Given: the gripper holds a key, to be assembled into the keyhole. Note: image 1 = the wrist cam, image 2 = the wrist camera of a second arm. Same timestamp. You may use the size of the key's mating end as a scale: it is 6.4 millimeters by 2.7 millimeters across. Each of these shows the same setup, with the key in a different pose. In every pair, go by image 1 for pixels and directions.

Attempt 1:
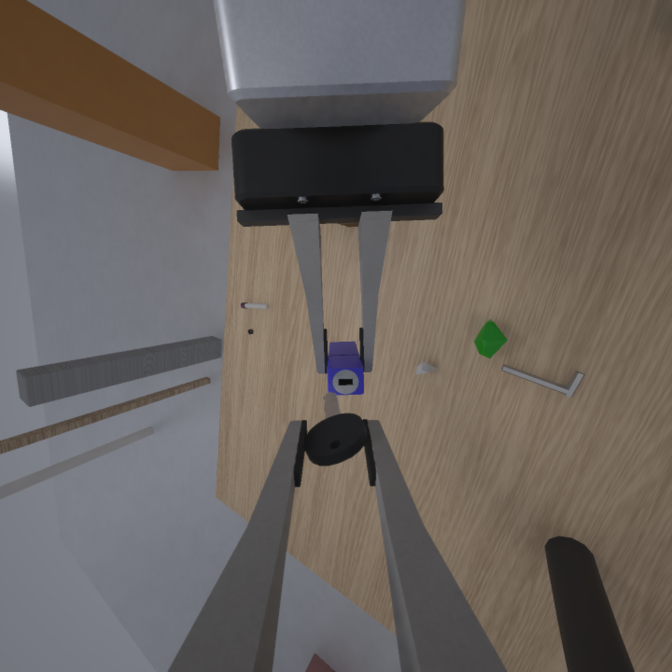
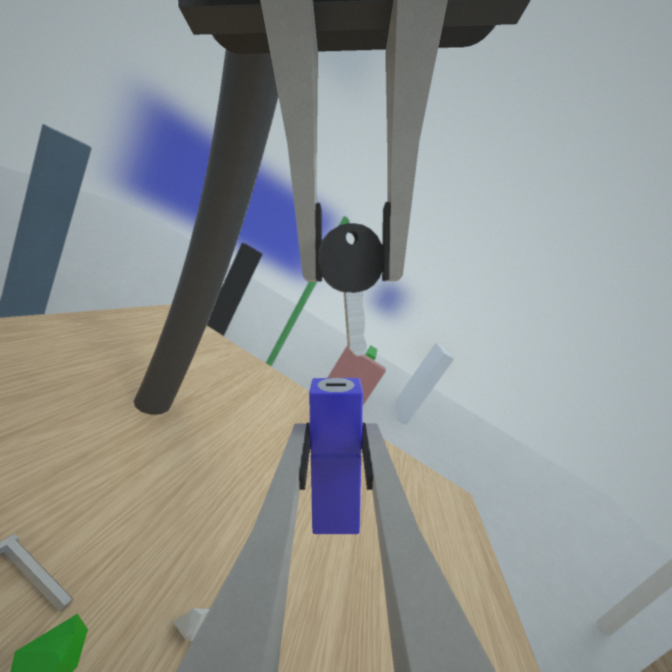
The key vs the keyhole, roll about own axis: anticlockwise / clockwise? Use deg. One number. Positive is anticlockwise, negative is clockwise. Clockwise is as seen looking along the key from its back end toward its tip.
17.8
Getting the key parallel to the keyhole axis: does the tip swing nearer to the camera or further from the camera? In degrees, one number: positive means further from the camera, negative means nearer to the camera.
2.1
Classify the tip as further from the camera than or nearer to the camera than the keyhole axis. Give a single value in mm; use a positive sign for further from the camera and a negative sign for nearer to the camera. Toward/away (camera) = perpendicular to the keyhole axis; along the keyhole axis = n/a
2
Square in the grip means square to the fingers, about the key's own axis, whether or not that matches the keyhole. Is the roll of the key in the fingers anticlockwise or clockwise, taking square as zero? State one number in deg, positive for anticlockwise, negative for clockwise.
19.4
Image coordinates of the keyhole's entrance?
(345, 382)

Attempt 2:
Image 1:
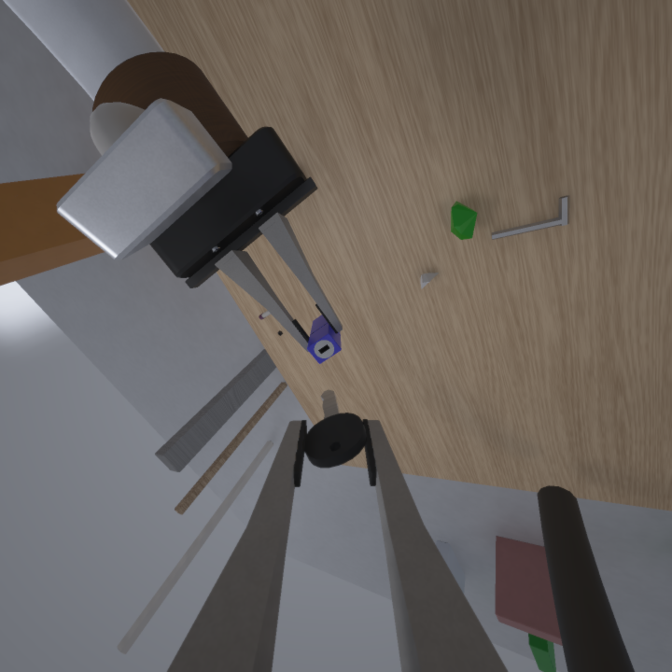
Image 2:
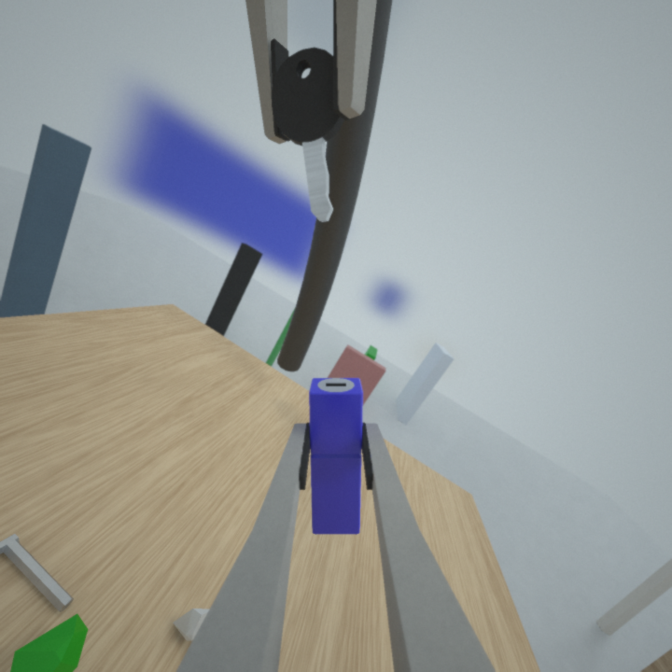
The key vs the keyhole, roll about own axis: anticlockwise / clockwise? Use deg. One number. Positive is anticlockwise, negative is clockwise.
-16.1
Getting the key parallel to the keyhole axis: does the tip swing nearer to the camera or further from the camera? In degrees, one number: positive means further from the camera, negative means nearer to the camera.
-4.3
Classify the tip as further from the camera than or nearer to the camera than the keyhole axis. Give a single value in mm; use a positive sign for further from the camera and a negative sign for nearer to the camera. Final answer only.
-2
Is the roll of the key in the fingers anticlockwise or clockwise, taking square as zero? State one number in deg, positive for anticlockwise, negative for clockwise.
19.6
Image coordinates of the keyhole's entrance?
(324, 349)
